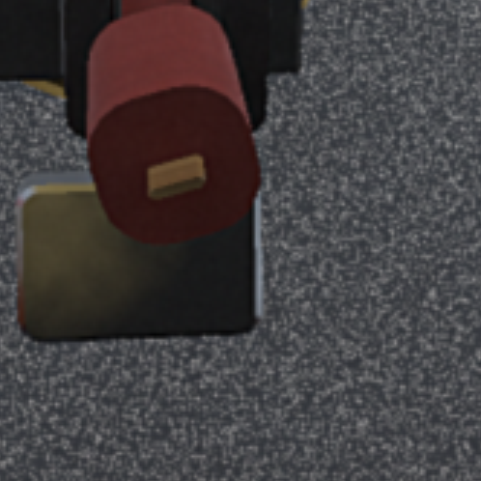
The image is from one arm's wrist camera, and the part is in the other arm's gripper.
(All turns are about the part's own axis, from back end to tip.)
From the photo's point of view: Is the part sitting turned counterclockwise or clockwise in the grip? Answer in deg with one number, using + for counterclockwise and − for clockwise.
16
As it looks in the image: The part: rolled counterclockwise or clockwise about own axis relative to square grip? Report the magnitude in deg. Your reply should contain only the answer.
Counterclockwise, 16 degrees
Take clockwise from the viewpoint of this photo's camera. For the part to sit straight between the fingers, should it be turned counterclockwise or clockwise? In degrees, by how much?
Clockwise, 16 degrees
